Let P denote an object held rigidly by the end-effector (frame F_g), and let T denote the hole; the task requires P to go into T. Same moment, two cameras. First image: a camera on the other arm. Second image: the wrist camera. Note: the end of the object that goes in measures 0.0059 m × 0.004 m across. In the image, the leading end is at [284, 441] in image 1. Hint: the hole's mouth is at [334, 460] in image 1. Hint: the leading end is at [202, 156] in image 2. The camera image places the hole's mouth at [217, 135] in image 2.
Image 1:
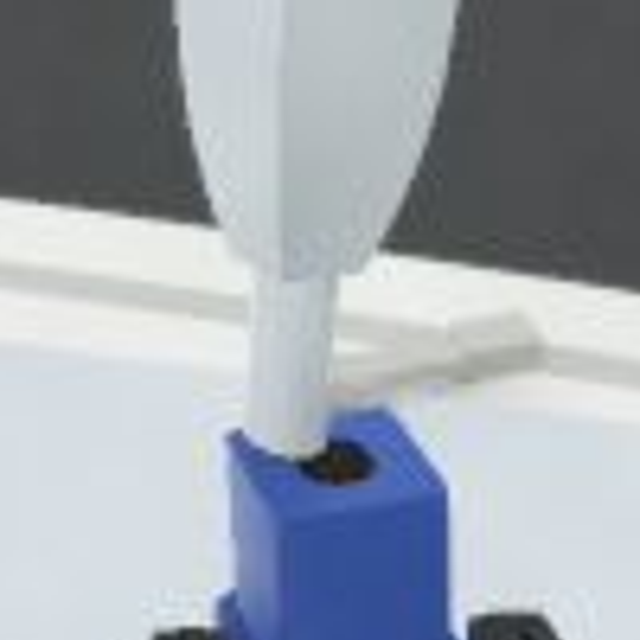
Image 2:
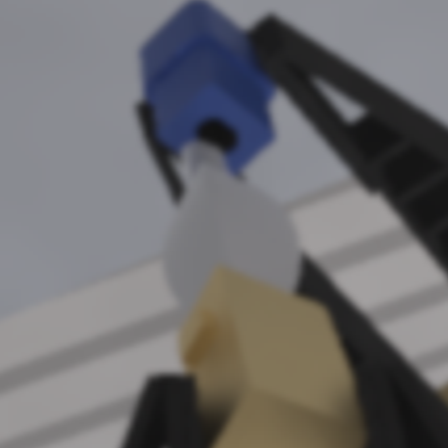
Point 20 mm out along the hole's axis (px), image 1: [320, 149]
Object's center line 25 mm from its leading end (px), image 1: [312, 31]
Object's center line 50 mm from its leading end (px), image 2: [256, 339]
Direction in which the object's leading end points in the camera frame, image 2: [-0.08, -0.50, 0.86]
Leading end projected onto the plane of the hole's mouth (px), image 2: [200, 149]
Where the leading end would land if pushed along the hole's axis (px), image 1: [285, 468]
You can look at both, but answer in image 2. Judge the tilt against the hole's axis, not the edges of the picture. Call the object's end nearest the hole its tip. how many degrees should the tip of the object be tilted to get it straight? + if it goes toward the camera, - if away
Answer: +9°
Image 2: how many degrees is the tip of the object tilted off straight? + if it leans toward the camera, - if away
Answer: -9°
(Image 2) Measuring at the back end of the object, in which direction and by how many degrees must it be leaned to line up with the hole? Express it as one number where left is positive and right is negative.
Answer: +3°
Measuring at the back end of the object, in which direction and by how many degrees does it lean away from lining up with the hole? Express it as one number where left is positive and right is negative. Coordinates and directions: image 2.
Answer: -3°
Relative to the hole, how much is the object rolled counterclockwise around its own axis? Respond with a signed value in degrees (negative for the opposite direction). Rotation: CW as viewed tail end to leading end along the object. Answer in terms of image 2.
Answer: 16
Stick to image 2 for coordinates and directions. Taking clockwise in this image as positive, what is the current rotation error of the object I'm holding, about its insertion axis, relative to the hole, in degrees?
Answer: -16°
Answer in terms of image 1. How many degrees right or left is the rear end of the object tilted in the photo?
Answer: 7° right.
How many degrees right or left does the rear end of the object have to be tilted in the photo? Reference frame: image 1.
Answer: 7° left.
